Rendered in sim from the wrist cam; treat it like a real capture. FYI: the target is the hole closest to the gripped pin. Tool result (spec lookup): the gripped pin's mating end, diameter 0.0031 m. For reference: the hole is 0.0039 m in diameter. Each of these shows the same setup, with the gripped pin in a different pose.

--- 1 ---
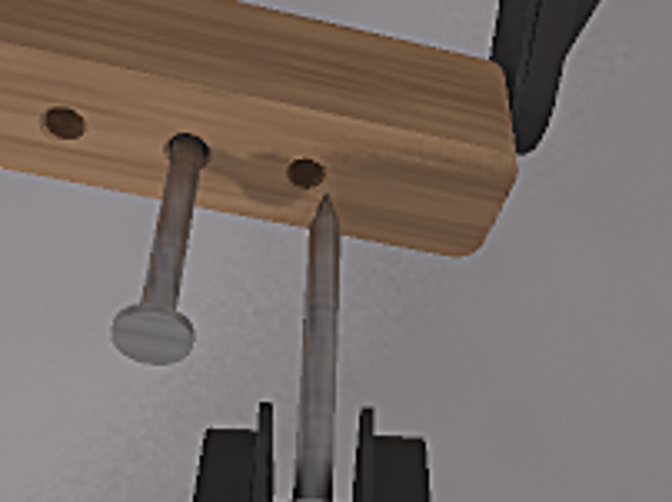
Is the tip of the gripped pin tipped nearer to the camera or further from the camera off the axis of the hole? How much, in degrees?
3° nearer

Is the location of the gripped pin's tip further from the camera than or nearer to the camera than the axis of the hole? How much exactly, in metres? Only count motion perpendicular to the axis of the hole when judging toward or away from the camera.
0.0000 m
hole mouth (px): [305, 176]
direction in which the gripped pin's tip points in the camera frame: [0.02, -0.80, 0.60]

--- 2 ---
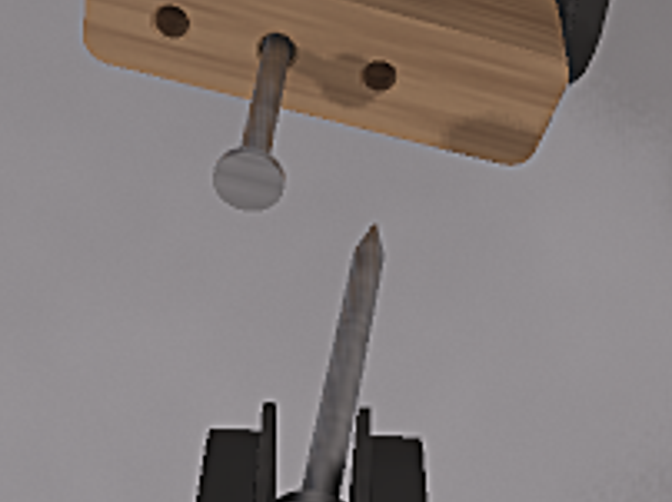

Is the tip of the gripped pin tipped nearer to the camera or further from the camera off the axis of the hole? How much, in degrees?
0°

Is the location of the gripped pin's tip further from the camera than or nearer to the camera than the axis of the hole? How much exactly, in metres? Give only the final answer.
0.0040 m further
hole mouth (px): [379, 78]
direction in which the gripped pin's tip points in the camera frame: [0.15, -0.72, 0.68]

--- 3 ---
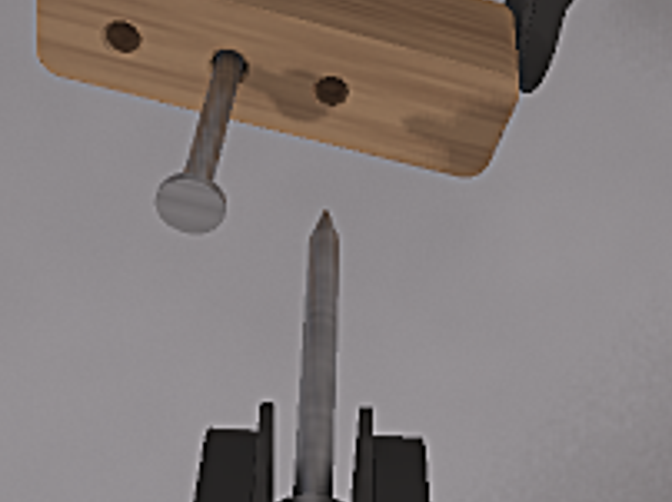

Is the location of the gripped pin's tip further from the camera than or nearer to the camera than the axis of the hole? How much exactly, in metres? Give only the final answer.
0.0001 m further
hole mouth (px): [331, 93]
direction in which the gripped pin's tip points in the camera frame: [0.02, -0.76, 0.66]

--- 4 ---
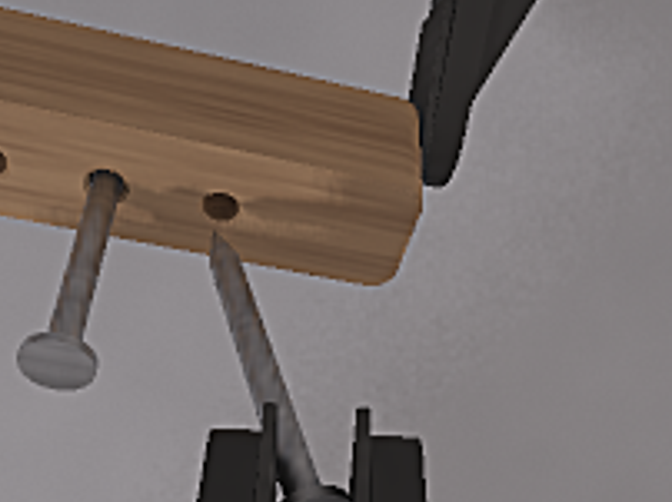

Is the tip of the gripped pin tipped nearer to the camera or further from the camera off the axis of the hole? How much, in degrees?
7° further

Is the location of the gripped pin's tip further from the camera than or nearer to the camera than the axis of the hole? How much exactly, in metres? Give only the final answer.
0.0013 m nearer
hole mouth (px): [220, 209]
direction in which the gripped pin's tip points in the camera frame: [-0.29, -0.69, 0.67]

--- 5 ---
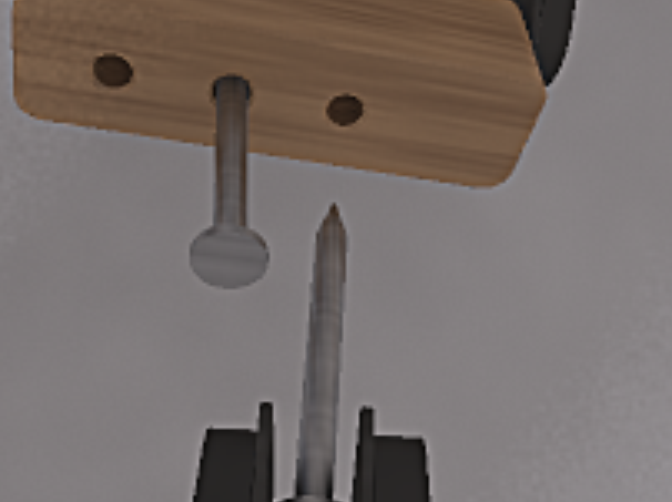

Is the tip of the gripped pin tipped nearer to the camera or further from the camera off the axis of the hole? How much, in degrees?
0°

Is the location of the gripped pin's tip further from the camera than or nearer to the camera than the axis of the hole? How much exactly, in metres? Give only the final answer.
0.0030 m further
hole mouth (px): [345, 113]
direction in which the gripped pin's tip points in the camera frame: [0.04, -0.77, 0.63]

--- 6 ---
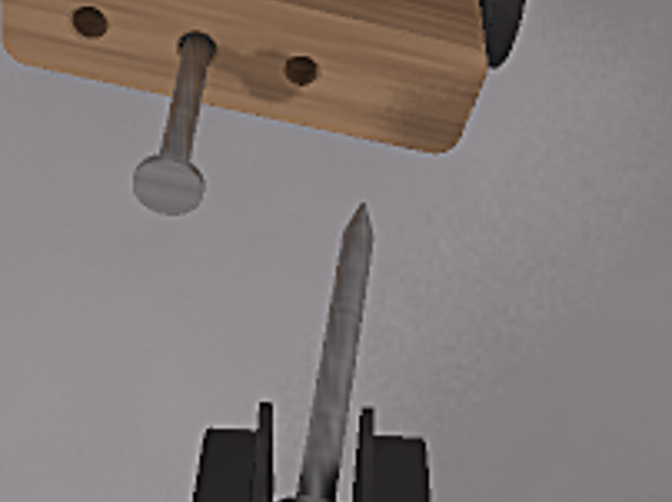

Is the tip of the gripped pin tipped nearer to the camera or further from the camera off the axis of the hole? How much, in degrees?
3° nearer

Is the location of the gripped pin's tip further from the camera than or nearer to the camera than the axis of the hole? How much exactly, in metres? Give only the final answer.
0.0001 m further
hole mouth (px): [301, 73]
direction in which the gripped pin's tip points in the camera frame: [0.12, -0.78, 0.62]

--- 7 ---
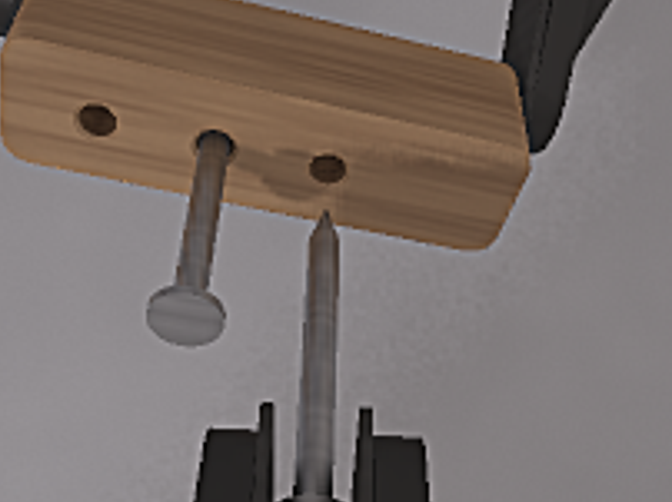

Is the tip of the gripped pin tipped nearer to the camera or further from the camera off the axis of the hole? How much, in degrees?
0°

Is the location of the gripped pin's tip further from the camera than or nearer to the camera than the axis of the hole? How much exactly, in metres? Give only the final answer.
0.0000 m
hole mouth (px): [327, 171]
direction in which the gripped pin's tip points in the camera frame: [0.02, -0.76, 0.66]

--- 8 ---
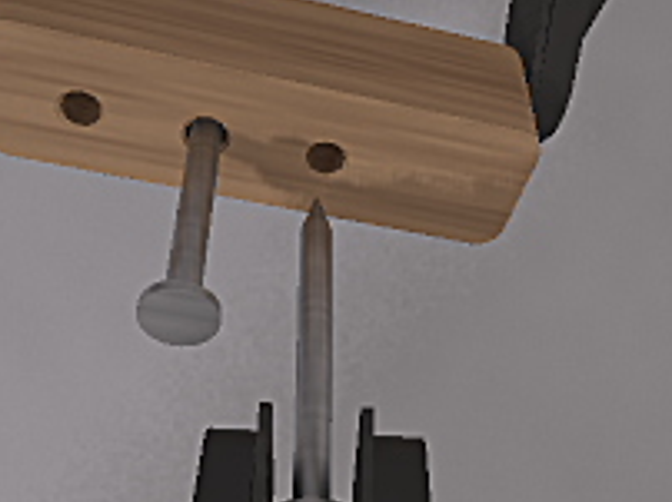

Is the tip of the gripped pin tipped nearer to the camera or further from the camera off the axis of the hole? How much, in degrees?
3° nearer

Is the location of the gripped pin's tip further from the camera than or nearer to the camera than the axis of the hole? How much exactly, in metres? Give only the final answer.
0.0027 m further
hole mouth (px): [325, 160]
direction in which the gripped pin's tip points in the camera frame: [0.00, -0.79, 0.62]
